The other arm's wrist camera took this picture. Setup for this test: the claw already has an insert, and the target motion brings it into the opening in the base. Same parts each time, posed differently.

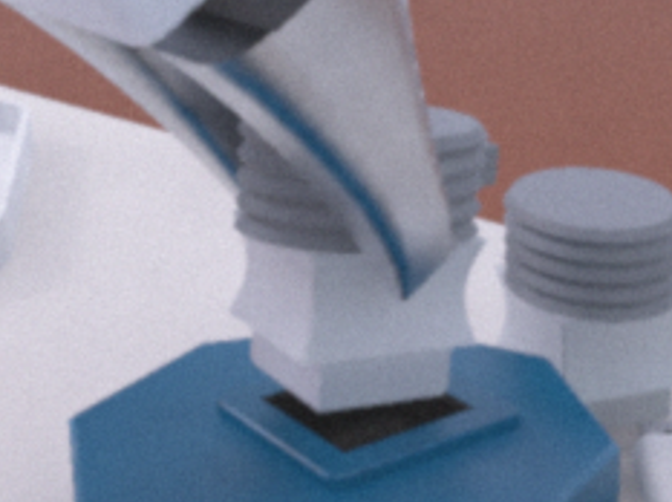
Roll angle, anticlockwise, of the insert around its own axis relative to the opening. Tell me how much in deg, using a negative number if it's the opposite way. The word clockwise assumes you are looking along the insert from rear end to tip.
-5
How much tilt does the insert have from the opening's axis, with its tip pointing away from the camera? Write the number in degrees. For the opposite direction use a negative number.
-4
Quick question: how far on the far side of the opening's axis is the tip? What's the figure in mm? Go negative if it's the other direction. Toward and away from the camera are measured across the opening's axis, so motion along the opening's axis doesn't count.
+0.6
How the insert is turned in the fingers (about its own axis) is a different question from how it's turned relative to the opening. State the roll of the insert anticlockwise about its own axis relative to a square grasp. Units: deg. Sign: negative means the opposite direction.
-5
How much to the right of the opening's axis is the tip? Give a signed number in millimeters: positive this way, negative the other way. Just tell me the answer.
-3.3
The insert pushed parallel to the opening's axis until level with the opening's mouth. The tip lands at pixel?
(348, 402)

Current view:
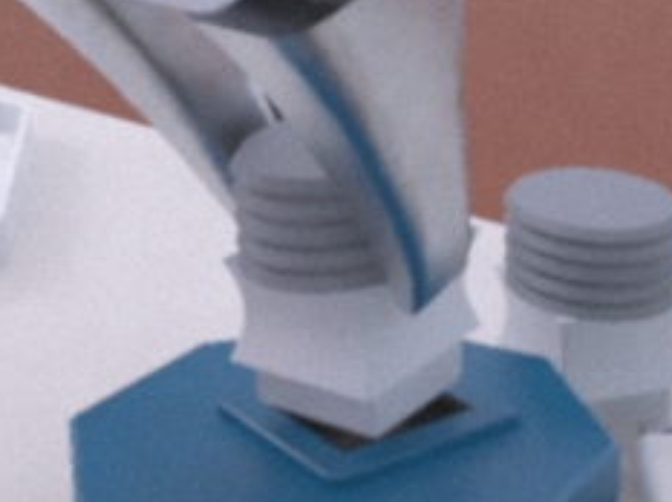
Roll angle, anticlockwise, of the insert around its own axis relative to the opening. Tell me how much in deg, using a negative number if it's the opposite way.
+19
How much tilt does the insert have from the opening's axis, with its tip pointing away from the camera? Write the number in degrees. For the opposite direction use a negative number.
+2
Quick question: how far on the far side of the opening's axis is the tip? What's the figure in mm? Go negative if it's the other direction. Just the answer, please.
-2.0
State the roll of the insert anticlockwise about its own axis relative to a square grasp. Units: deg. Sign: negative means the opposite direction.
+15
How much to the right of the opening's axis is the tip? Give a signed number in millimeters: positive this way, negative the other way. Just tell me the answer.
-0.9
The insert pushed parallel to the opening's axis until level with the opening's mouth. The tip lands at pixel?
(361, 407)

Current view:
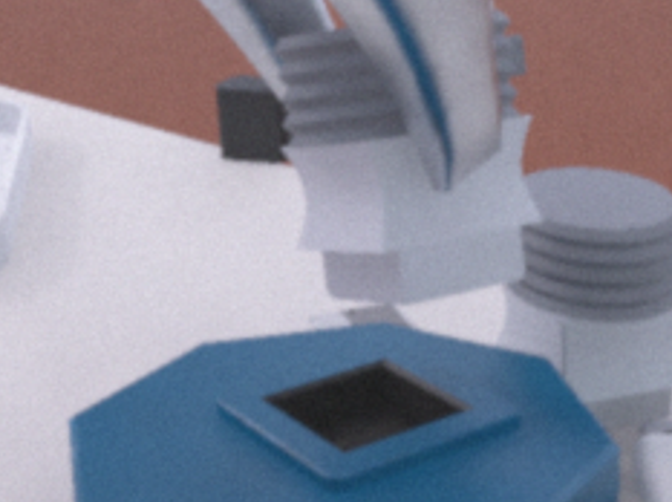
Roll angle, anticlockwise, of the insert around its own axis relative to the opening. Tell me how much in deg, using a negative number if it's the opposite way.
-1
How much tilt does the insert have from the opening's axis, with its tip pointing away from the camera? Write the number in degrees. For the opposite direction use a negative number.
-14
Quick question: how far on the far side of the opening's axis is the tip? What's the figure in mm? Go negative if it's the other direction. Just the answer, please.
+9.6
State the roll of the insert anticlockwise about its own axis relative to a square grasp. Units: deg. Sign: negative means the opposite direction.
0
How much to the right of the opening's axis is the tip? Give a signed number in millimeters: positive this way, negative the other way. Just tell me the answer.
+12.0
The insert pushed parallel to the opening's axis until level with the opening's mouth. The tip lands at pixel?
(427, 379)

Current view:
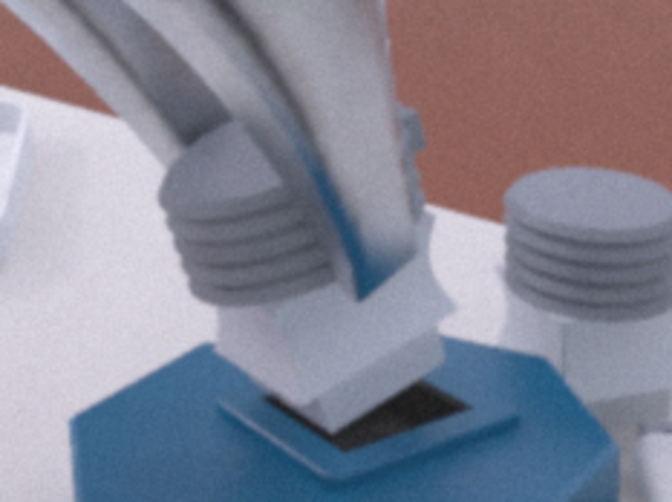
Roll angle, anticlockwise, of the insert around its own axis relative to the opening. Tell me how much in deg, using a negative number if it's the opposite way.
0
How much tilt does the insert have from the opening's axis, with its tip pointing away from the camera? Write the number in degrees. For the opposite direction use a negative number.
+8
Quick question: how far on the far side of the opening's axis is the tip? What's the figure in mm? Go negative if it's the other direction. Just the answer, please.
+2.5
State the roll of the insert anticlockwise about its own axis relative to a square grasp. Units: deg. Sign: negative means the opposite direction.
-1
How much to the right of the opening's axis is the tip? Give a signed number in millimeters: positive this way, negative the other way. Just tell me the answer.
-3.0
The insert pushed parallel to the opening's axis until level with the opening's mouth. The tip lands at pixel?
(349, 397)

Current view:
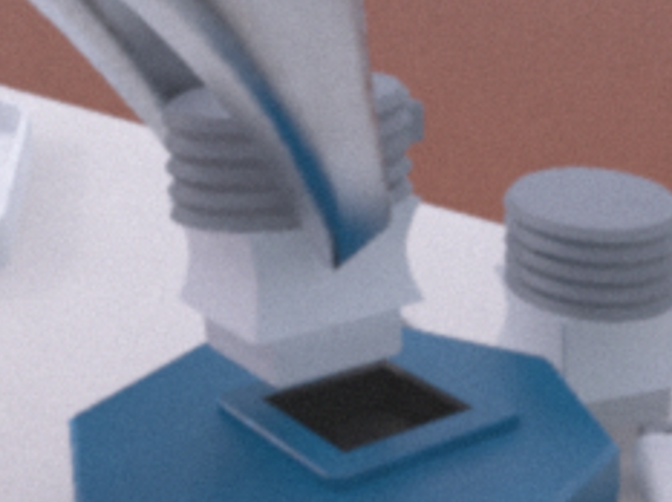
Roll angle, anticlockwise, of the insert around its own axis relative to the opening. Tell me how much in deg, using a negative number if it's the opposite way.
-2
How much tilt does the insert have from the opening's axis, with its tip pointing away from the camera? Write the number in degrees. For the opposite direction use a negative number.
-2
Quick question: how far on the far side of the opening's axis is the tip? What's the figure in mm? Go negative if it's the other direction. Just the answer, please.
+6.3
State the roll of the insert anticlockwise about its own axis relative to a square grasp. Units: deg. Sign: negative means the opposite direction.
-2
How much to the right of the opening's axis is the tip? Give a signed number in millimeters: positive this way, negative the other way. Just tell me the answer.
-11.5
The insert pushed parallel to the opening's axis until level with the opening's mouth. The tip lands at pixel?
(305, 391)

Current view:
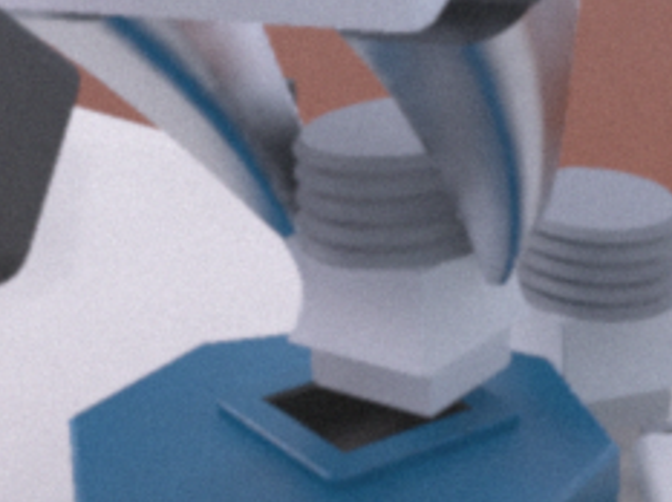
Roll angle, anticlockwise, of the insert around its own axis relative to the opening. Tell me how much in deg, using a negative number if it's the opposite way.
+19
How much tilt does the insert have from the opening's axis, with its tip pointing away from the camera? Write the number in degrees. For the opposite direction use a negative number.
0
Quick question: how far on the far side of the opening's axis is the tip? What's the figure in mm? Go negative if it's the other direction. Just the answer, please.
+5.4
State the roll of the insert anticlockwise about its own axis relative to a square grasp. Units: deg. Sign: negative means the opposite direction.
-3
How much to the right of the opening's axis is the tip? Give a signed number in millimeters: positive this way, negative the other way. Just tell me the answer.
+9.1
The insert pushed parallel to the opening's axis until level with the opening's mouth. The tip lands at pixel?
(413, 389)
